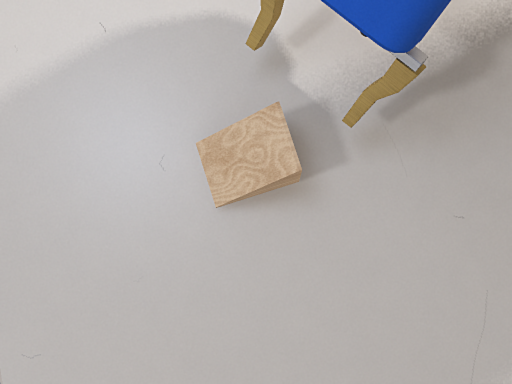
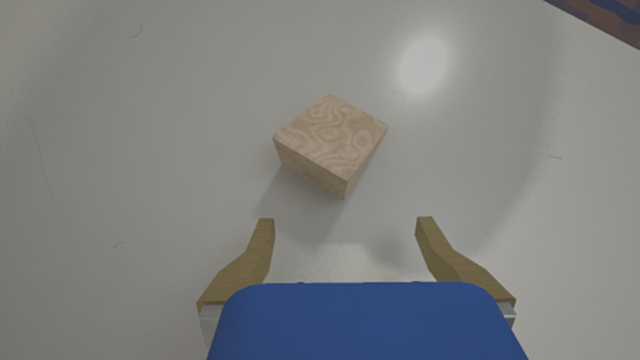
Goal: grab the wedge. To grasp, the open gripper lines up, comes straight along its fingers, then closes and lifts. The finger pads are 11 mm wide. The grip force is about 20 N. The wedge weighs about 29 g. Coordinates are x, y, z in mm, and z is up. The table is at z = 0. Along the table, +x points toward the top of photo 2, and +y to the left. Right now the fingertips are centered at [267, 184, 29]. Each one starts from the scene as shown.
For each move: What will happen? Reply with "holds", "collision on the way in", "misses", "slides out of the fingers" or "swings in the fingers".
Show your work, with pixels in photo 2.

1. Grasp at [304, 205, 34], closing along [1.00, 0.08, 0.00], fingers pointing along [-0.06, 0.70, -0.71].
Open fingertips: [295, 89] and [304, 215]
Their height above the table: 34 mm
Way in: clear.
The fingers overlap it by 12 mm from their tips.
They meet a corner or a slope.
That's too steep for friction to hold.
Answer: slides out of the fingers

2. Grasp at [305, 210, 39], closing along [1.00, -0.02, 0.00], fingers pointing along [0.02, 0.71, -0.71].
Open fingertips: [284, 211] and [291, 82]
Their height above the table: 39 mm
Way in: clear.
The fingers overlap it by 5 mm from their tips.
They meet a corner or a slope.
That's too steep for friction to hold.
Answer: slides out of the fingers
